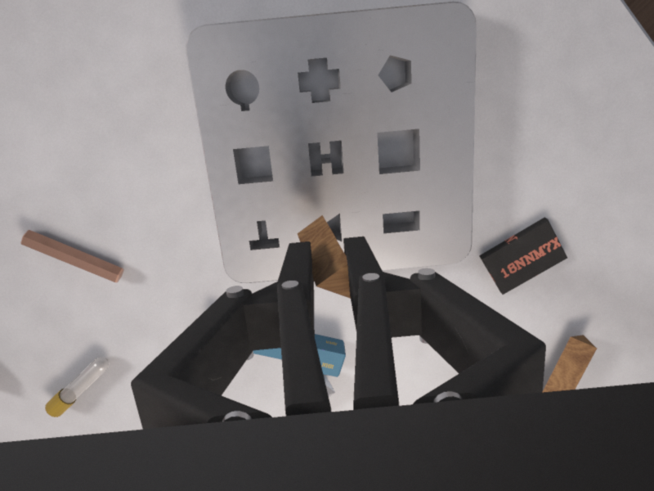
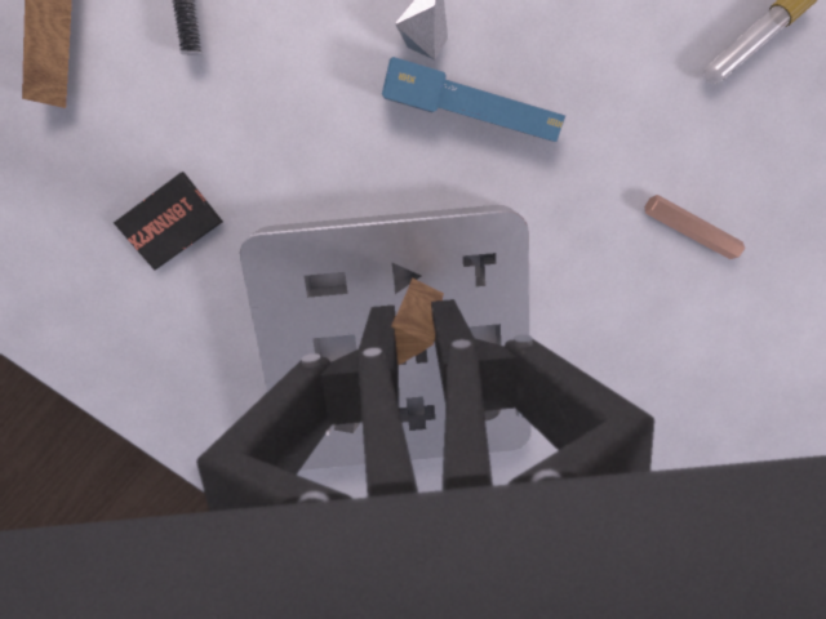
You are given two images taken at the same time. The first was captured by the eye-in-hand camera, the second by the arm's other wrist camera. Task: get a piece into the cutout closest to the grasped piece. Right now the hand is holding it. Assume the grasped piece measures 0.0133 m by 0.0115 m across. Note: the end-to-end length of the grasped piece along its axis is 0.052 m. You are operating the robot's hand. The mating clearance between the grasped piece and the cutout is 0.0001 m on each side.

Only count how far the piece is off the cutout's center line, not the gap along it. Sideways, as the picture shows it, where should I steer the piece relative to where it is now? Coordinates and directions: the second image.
Further left

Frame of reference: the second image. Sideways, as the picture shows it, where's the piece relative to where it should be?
Too far right

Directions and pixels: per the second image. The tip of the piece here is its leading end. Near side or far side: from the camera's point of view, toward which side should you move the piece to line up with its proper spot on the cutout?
Near side

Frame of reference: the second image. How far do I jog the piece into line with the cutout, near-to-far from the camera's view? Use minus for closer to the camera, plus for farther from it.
-3.9 mm

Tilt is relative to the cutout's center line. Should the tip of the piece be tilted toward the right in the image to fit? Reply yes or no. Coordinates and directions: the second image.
no

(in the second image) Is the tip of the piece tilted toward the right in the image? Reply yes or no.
yes
